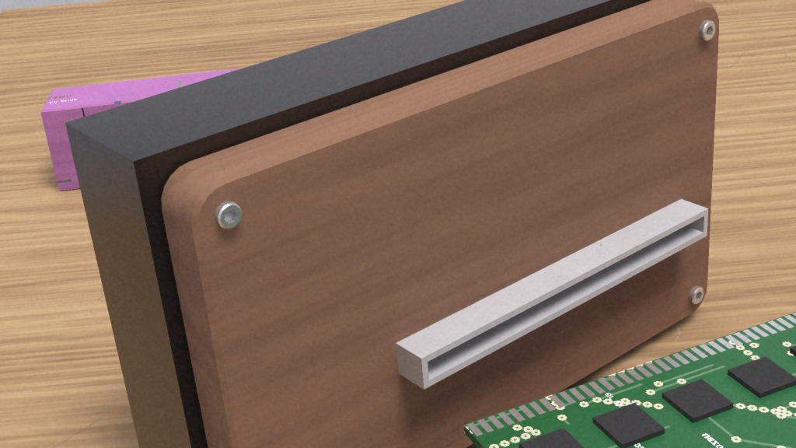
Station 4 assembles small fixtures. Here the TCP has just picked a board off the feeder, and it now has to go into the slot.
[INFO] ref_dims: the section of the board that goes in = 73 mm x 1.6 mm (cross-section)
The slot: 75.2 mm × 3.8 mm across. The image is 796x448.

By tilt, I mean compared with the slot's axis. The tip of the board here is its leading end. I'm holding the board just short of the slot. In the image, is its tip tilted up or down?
Up
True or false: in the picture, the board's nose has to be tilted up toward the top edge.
False
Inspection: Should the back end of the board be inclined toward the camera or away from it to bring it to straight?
The back end should be inclined 9.6° away from the camera.
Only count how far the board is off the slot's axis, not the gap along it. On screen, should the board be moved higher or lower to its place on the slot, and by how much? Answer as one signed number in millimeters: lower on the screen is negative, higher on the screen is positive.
+7 mm
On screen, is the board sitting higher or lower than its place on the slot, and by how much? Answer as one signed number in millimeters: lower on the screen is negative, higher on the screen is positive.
-7 mm
